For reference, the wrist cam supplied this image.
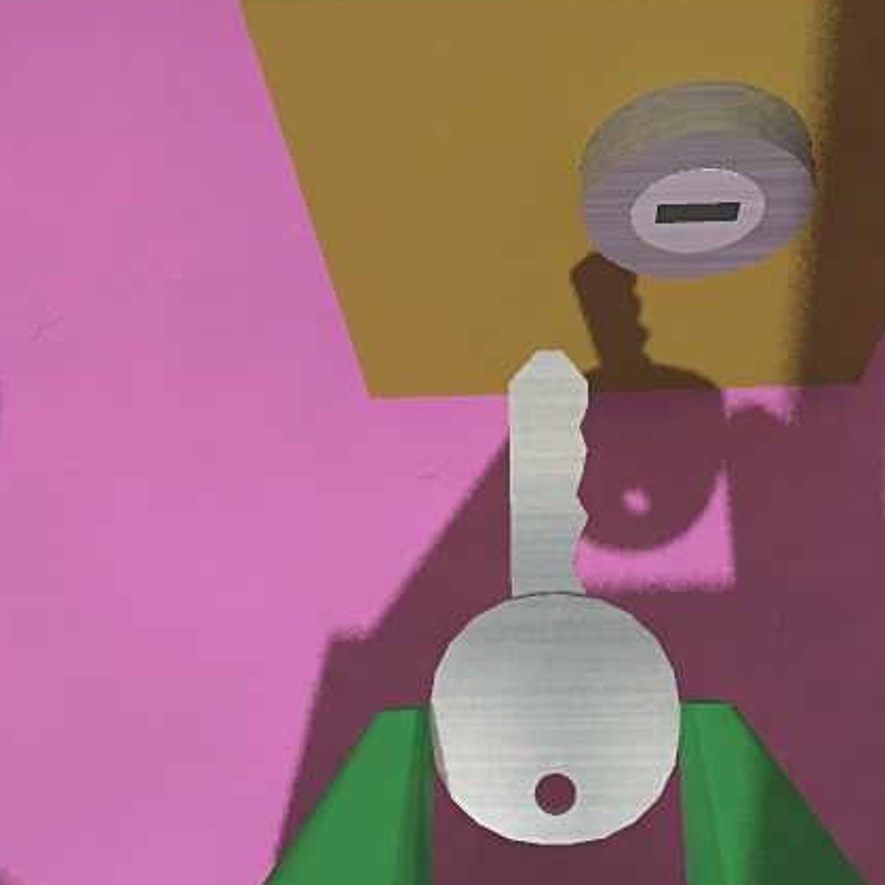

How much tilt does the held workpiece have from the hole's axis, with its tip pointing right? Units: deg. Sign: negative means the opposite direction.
2
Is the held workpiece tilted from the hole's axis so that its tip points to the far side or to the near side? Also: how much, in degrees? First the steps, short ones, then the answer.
If it were straight, the held workpiece would be seen about 60° from end-on
It's seen about 78° from end-on
Its back end leans 78 - 60 = 18° to the far side, so its tip points to the near side
Final answer: 18 deg to the near side
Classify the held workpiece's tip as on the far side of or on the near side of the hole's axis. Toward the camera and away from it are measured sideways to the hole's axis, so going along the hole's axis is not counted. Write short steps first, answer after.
Tip at (549, 353), hole at (697, 212)
Gap along the axis ≈ 18.8 mm
Pushed straight in, it lands at (545, 190)
Its miss has a component of 35.0 px to the near side
Scale that way ≈ 6.15 px/mm
Offset = 35.0 / 6.15 = 5.7 mm
Final answer: near side
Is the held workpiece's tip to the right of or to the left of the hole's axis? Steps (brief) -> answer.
Tip at (549, 353), hole at (697, 212)
Gap along the axis ≈ 18.8 mm
Pushed straight in, it lands at (545, 190)
Its miss has a component of 150.3 px left
Scale that way ≈ 9.76 px/mm
Offset = 150.3 / 9.76 = 15.4 mm
Final answer: left
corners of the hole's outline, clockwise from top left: (657, 204), (740, 201), (736, 220), (655, 223)
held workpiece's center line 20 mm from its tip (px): (552, 560)
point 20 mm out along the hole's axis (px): (709, 382)
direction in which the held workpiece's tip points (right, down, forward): [-0.01, -1.00, 0.00]
